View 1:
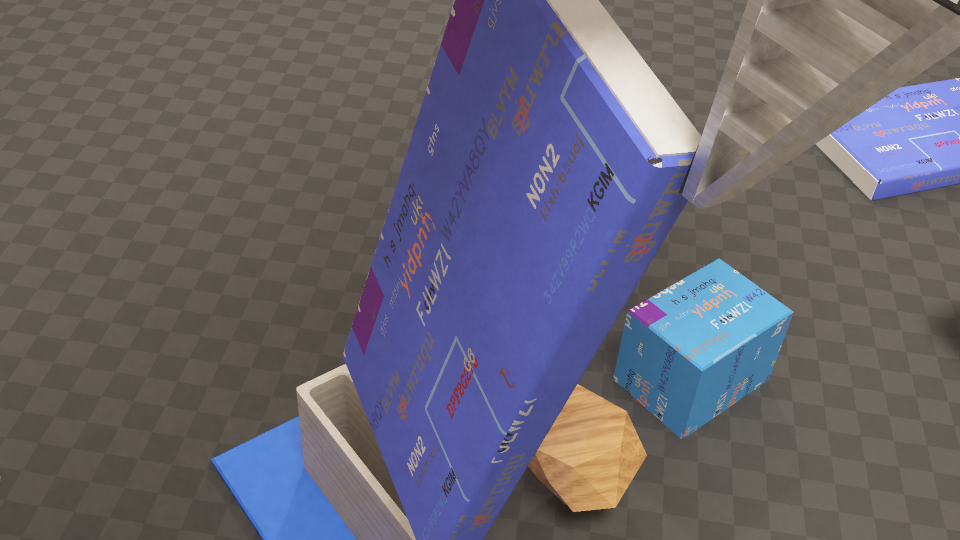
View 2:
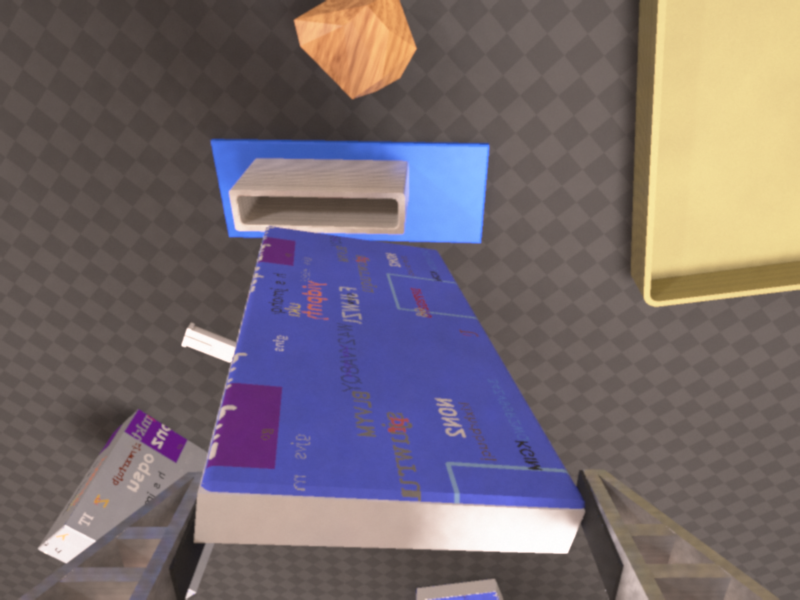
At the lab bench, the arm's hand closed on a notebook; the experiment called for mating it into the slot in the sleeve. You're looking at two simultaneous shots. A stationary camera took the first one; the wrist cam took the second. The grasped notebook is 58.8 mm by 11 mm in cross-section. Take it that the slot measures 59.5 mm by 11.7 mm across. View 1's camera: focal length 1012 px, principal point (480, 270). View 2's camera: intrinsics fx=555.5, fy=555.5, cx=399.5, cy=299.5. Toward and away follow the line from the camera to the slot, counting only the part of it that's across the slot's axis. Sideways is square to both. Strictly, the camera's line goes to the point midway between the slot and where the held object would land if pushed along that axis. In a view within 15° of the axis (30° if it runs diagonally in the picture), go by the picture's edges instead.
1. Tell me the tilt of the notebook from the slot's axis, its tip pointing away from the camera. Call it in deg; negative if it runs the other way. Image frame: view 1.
5
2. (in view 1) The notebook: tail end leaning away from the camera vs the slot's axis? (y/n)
no
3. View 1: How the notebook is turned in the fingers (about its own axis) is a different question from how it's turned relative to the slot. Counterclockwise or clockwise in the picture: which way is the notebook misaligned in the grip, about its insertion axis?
clockwise
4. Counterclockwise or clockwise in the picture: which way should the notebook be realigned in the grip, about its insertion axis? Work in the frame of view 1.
counterclockwise
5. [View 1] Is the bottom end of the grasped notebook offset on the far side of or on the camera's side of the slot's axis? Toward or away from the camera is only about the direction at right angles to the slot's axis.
camera's side
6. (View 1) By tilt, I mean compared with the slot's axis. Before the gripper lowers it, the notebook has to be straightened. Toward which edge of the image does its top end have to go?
Left
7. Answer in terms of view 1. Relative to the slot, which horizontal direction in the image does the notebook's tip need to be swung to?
Right
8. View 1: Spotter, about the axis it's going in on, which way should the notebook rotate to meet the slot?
Counterclockwise
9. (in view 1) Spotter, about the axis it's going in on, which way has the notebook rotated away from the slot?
Clockwise
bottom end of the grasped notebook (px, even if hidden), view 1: (402, 452)
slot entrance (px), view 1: (385, 454)
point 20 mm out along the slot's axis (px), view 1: (384, 402)
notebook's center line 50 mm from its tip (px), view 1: (462, 315)
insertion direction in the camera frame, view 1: [-0.05, 0.74, 0.67]
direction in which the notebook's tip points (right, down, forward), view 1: [-0.28, 0.66, 0.70]
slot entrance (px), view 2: (317, 212)
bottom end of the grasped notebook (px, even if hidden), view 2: (352, 252)
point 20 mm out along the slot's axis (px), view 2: (307, 237)
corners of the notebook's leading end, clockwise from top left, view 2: (267, 227), (436, 251), (431, 275), (264, 252)
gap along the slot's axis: 20.8 mm
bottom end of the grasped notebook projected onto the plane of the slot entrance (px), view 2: (360, 225)
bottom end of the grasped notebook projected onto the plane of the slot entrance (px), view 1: (402, 505)
